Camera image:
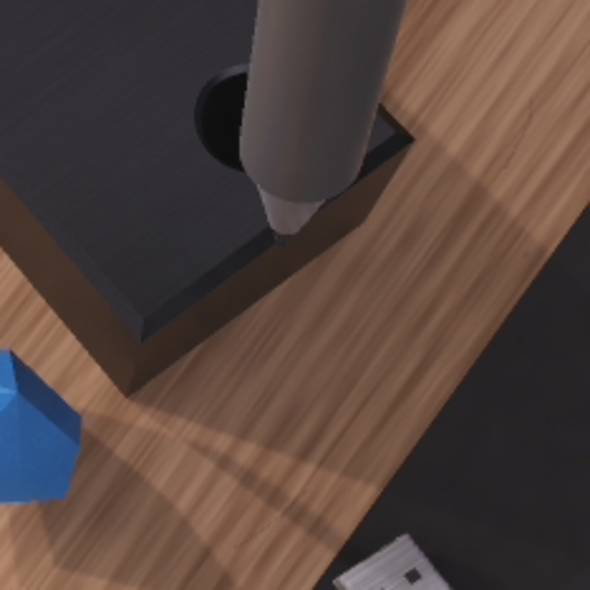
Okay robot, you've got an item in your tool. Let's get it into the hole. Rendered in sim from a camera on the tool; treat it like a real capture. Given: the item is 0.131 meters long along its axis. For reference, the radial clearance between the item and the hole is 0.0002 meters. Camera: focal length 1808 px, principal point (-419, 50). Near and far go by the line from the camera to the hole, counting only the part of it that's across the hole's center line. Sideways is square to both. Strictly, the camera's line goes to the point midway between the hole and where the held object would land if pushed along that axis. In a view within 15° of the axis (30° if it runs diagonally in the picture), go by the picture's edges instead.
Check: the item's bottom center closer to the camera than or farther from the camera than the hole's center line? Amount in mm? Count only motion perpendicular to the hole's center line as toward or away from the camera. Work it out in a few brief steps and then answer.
Bottom at (281, 241), hole at (255, 118)
Gap along the axis ≈ 3.9 mm
Pushed straight in, it lands at (277, 248)
Its miss has a component of 114.0 px closer to the camera
Scale that way ≈ 7.14 px/mm
Offset = 114.0 / 7.14 = 16.0 mm
Answer: closer, 16.0 mm

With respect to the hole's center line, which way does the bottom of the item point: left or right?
right

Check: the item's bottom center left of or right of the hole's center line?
right

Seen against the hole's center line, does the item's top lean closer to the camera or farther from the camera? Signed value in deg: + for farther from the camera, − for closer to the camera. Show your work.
If it were straight, the item would be seen about 17° from end-on
It's seen about 23° from end-on
Its top leans 23 - 17 = 6° farther from the camera, so its bottom points closer to the camera
Answer: 6

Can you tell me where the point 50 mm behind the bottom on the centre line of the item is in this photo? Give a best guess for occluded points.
(319, 59)

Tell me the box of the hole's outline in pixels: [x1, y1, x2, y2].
[201, 69, 310, 167]

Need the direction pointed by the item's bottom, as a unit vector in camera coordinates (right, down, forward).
[0.25, 0.48, 0.84]

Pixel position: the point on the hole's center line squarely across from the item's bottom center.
(258, 108)

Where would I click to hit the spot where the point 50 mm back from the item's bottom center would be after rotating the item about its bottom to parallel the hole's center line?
(341, 118)
